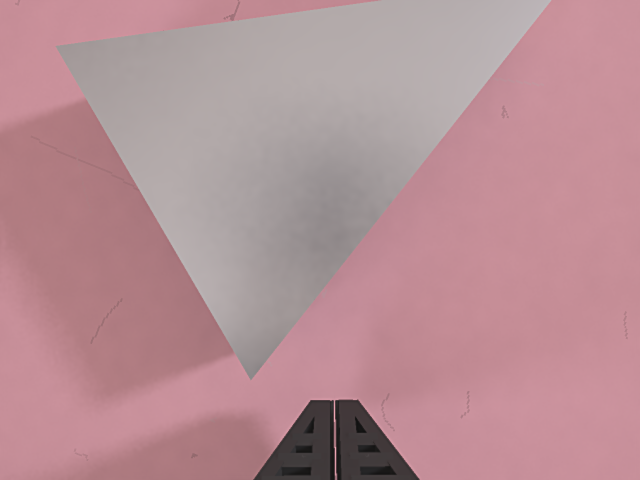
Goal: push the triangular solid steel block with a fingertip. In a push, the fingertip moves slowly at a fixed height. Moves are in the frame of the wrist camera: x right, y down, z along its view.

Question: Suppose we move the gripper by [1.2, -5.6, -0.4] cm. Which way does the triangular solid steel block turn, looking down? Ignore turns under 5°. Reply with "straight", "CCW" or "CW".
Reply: CCW

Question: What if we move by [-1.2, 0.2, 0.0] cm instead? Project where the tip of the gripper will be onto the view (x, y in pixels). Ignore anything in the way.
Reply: [273, 443]
